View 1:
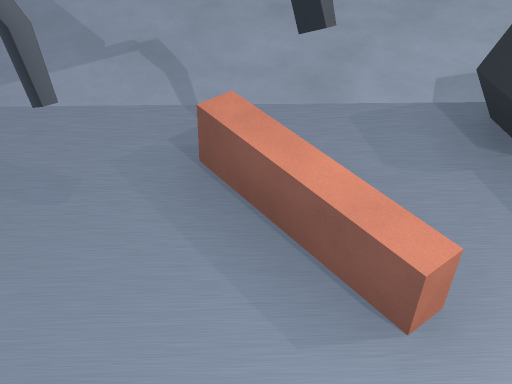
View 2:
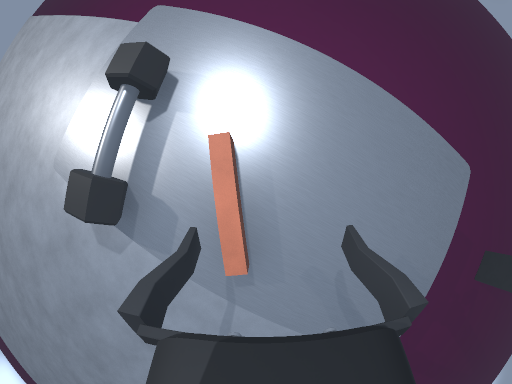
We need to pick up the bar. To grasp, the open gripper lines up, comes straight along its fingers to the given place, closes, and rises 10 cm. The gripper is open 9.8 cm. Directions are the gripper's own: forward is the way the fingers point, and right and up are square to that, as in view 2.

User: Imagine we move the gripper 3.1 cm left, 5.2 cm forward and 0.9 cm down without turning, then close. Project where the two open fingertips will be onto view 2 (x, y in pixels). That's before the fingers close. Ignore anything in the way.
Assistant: (181, 208) and (289, 207)

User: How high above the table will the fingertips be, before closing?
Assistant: 2.6 cm

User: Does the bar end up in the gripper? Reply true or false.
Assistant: true
